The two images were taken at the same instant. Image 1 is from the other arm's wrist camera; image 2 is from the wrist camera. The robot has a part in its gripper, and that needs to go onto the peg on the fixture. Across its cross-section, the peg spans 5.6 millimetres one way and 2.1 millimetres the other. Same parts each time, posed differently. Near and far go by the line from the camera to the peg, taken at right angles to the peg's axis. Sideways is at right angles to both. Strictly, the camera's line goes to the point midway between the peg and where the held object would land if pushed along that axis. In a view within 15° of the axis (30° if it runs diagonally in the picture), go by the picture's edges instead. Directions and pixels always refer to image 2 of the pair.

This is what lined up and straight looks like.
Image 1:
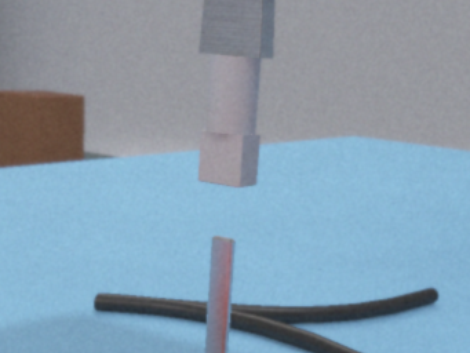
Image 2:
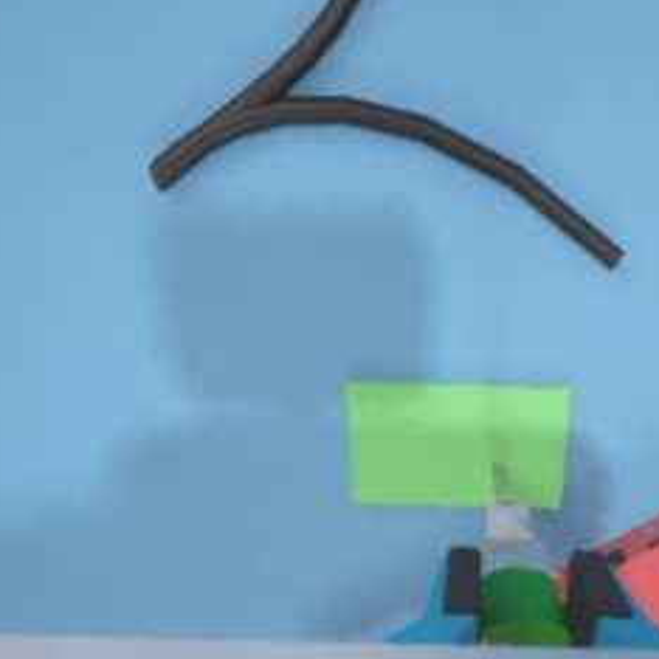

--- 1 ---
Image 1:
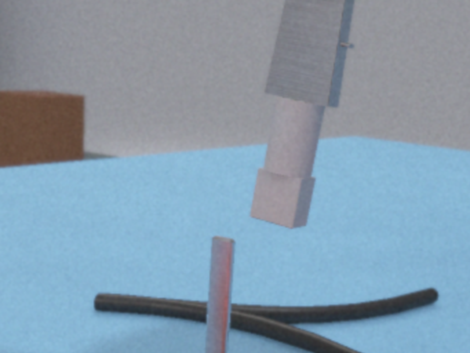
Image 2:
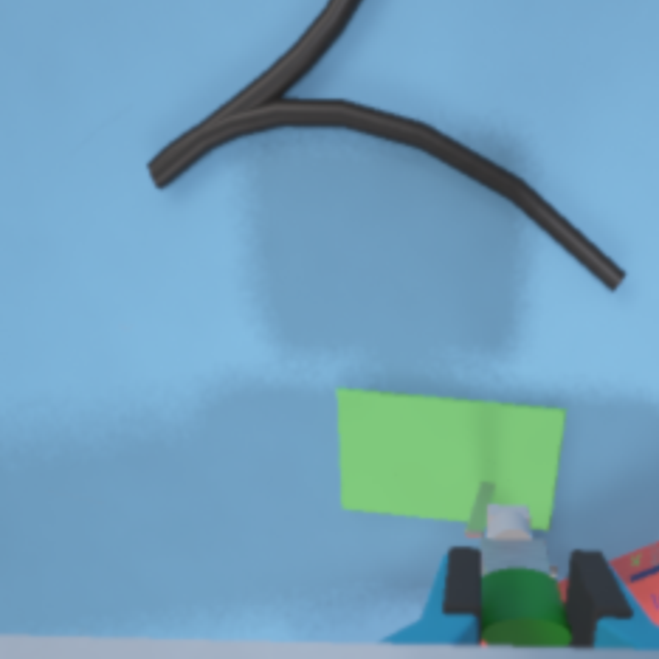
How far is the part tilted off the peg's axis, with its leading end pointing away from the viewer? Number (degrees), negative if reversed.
3
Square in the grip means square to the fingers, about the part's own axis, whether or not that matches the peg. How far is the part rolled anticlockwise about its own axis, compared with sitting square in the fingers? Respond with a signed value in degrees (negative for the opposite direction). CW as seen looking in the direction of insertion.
0
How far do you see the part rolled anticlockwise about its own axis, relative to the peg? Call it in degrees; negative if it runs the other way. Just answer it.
3
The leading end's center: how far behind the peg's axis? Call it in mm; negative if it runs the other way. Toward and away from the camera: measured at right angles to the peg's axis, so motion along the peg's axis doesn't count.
-8.1
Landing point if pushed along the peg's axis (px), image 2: (507, 512)
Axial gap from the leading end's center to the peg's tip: 3.9 mm

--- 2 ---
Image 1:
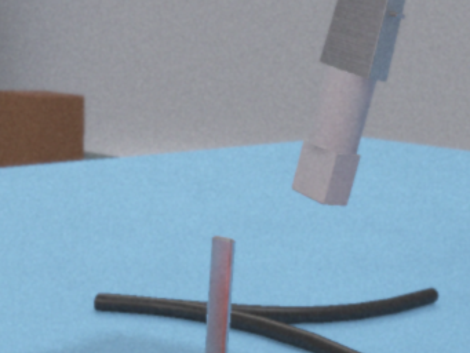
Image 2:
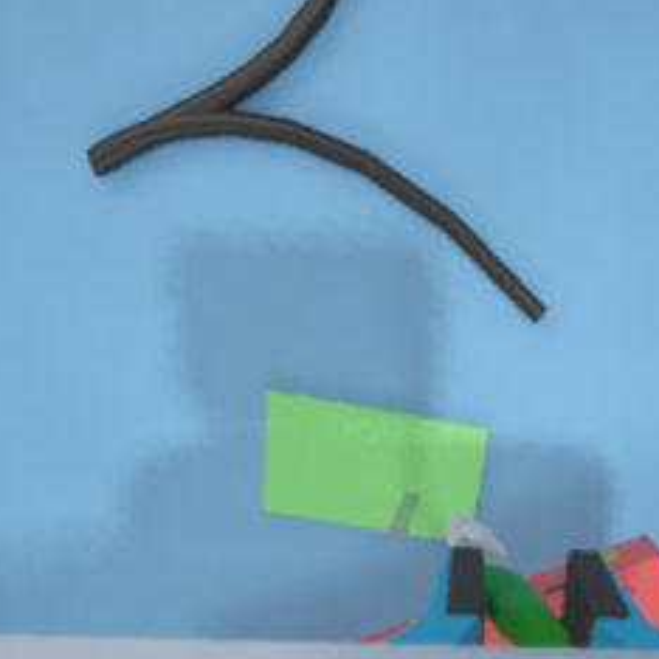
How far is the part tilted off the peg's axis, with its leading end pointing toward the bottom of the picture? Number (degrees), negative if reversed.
0
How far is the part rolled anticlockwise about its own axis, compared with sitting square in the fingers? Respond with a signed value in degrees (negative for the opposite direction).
-28
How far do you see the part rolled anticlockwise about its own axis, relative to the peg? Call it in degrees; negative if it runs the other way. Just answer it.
-20
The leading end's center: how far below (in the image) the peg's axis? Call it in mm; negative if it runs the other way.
-2.6
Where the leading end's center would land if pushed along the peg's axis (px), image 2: (466, 521)
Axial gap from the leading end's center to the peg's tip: 10.4 mm

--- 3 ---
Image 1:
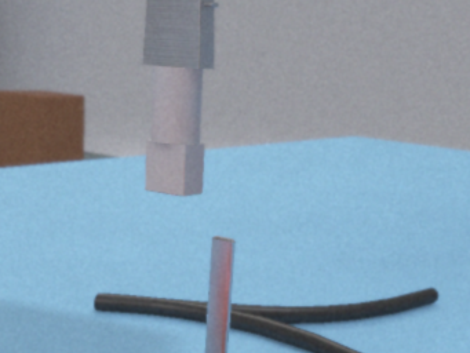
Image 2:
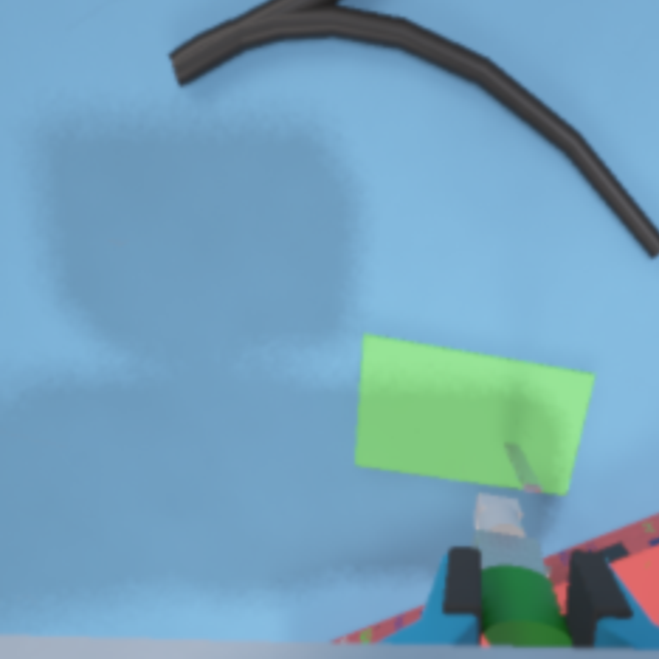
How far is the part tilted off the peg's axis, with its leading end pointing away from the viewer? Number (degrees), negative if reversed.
1
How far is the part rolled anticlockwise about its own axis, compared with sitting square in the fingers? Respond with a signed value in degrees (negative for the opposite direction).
-9
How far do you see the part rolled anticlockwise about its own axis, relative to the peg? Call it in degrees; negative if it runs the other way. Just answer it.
-2
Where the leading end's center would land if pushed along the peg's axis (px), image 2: (492, 498)
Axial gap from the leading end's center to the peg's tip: 8.3 mm
